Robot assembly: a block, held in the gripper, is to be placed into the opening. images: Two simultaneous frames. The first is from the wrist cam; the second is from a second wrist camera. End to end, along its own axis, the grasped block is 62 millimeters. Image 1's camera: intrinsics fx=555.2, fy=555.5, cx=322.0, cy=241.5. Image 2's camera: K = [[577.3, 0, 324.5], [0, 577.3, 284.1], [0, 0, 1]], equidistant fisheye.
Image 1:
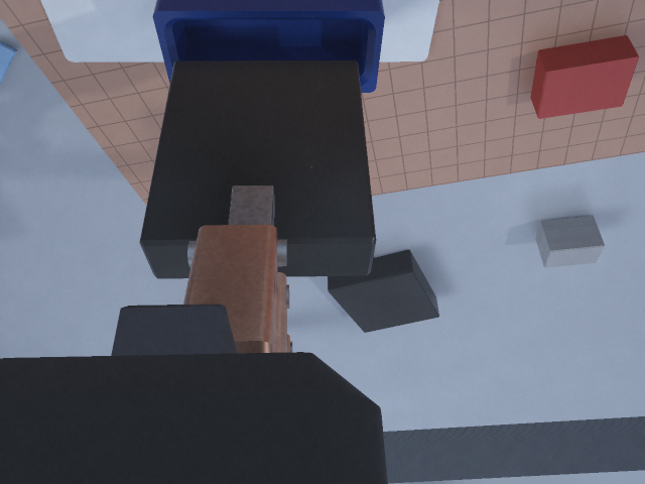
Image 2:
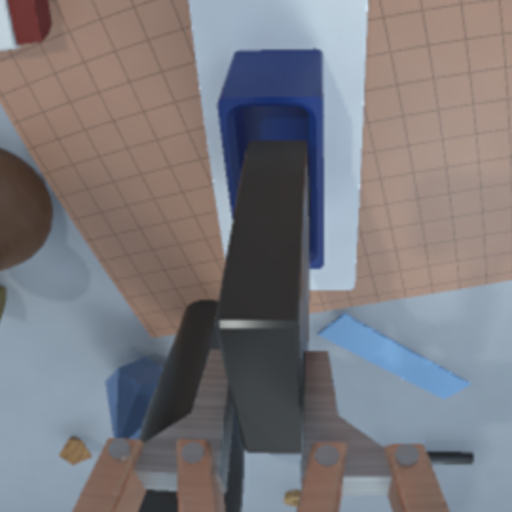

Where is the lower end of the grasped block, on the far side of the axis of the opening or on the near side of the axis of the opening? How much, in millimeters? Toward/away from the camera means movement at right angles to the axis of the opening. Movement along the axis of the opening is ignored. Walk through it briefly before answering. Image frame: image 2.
Image 2: leading end at (281,214), opening at (275,192)
Image 1: leading end at (268,81), opening at (272,55)
Let g be the gap along the axis, d the offset away from image 2's camera, and s the offset to the right in image 2
s ≈ 2.3 mm
In image 2 it looks 6.0 mm out along the axis: 0.61 g + 0.79 d - 0.01 s = 6.0
In image 1 it looks -0.9 mm across the axis (right is positive): -1.0 d - 0.04 s = -0.9
Solving: g = 8.8 mm, d = 0.8 mm
Answer: far side, 0.8 mm
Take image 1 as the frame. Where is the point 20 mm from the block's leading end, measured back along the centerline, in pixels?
(266,130)
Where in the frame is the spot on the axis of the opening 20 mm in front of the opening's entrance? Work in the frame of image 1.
(270,101)
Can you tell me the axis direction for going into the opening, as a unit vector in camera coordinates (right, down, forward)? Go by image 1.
[-0.03, -0.82, 0.57]
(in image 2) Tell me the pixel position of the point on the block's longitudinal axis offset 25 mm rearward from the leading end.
(276,277)
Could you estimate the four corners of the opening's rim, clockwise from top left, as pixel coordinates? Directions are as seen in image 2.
(232,110), (308,109), (311,260), (249,261)
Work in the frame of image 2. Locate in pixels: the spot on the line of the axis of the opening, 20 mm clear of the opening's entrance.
(271,237)
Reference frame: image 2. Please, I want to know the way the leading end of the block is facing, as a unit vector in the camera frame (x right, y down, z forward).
[0.00, -0.72, 0.69]
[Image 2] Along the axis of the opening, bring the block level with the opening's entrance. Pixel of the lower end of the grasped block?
(283,195)
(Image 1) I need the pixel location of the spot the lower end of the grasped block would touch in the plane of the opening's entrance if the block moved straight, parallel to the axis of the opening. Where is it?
(268,61)
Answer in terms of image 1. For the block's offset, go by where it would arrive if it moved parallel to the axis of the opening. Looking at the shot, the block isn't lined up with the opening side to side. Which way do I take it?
Right
